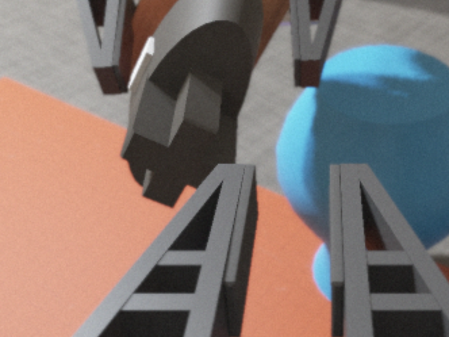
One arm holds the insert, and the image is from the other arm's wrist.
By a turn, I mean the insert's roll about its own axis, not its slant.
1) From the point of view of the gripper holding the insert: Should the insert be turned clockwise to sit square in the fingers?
Yes
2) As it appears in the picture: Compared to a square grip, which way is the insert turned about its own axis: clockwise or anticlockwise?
Clockwise
